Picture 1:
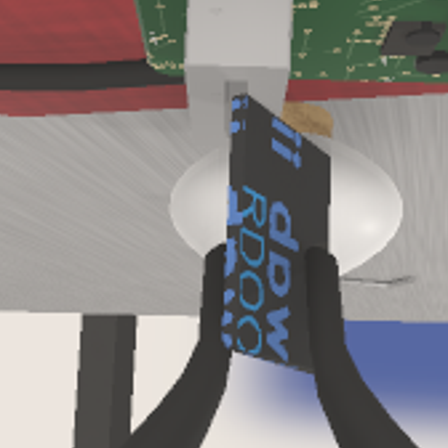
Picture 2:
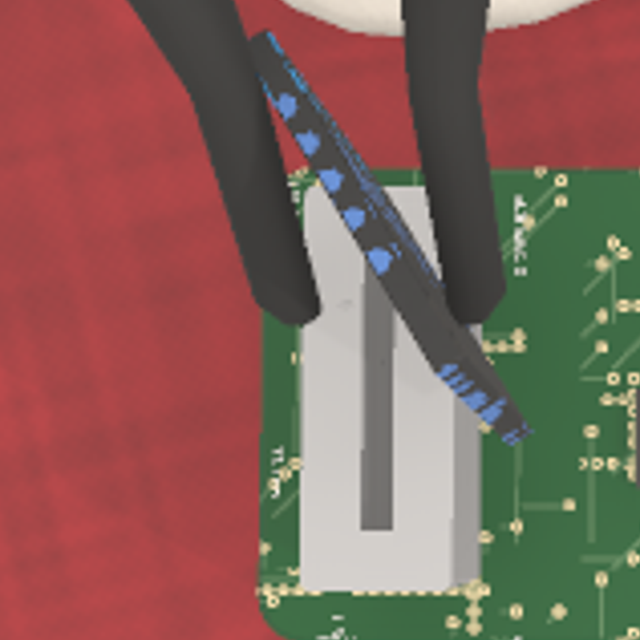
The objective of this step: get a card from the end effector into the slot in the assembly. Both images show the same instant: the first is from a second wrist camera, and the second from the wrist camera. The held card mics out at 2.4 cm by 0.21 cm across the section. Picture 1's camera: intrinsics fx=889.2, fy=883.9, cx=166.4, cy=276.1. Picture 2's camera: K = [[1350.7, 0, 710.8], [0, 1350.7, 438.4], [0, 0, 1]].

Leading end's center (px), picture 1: (285, 127)
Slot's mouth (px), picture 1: (235, 112)
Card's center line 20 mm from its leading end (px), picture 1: (281, 271)
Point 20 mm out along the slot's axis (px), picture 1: (229, 250)
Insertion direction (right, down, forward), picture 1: [0.05, -0.99, 0.14]
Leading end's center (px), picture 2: (448, 318)
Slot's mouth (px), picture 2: (377, 386)
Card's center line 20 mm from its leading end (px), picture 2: (394, 252)
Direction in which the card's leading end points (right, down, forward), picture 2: [-0.01, 0.14, 0.99]
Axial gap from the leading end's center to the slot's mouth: 3.8 mm
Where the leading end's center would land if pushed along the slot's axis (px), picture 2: (457, 324)
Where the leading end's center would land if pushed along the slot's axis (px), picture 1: (286, 100)
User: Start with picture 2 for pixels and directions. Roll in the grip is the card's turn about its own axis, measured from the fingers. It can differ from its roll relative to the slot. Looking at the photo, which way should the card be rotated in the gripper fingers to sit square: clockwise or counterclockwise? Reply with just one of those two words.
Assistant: clockwise
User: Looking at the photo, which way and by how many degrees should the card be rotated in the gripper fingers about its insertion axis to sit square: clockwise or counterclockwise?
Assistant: clockwise, 32°
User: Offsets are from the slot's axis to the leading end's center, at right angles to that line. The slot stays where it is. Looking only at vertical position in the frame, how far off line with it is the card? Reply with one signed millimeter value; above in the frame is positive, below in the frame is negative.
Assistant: +5.4 mm
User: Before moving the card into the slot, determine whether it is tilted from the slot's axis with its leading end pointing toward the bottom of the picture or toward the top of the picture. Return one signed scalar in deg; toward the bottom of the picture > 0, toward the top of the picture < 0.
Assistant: +5
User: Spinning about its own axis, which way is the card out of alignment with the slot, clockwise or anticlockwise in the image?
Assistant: It's out anticlockwise.
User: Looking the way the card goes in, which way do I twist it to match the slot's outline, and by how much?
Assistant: Clockwise, 32°
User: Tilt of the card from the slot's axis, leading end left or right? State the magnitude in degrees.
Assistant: 0 deg
